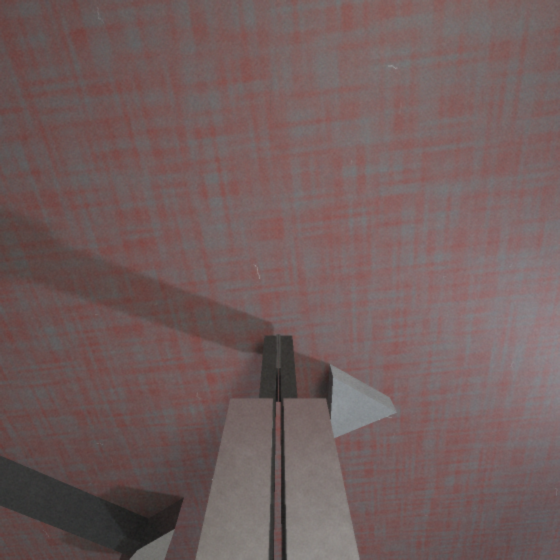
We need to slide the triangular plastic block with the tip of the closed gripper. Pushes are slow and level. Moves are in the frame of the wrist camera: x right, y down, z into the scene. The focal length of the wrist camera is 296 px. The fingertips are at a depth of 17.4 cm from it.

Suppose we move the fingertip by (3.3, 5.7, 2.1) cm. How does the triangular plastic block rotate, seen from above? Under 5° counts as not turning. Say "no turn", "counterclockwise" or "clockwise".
counterclockwise

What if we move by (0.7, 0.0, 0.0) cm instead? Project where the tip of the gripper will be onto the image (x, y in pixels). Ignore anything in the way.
(290, 349)
